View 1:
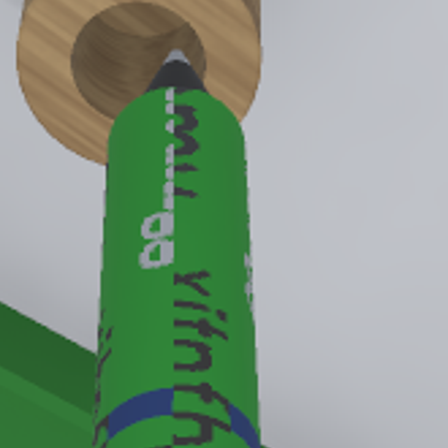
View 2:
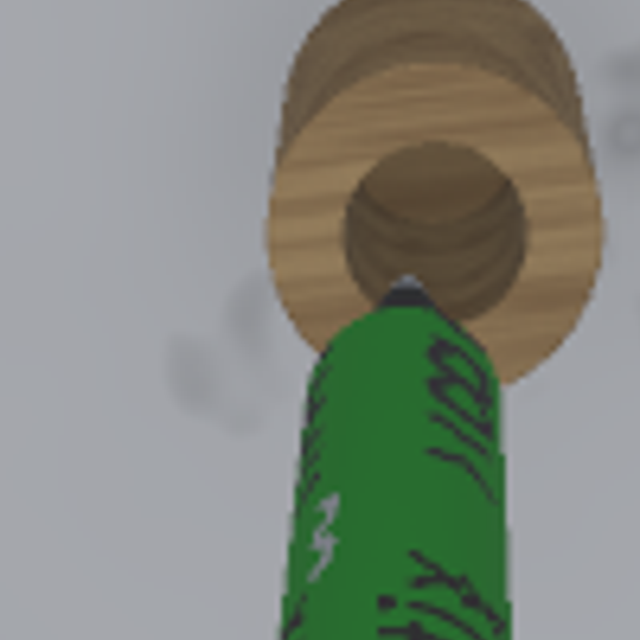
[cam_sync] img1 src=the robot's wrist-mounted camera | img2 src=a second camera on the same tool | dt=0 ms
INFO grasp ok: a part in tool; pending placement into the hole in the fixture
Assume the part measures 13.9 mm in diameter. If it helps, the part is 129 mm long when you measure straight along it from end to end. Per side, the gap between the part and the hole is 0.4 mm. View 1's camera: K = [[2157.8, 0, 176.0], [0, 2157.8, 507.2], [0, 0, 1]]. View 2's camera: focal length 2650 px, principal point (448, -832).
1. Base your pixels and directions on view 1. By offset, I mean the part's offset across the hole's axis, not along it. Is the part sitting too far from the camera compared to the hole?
No
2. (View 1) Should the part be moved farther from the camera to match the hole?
Yes
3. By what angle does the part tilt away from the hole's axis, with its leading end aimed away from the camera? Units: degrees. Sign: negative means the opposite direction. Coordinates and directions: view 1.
0
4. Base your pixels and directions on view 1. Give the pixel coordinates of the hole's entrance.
(138, 64)
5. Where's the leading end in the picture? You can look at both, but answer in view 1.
(176, 55)
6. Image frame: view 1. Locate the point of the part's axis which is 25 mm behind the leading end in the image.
(176, 171)
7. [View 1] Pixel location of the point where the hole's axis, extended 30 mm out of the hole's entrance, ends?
(128, 206)
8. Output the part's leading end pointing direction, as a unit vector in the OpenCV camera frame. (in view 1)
[0.00, -0.62, 0.78]
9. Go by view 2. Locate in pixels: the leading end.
(408, 283)
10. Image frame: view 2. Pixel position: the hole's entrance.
(435, 234)
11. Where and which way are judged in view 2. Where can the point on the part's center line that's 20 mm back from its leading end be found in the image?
(403, 401)
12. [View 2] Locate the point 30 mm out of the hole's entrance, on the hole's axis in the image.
(439, 407)
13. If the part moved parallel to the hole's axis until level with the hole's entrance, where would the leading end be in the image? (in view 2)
(408, 282)
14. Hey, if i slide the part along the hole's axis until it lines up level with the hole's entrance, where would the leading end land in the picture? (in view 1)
(176, 55)
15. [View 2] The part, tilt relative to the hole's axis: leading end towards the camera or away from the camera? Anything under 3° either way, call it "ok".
ok
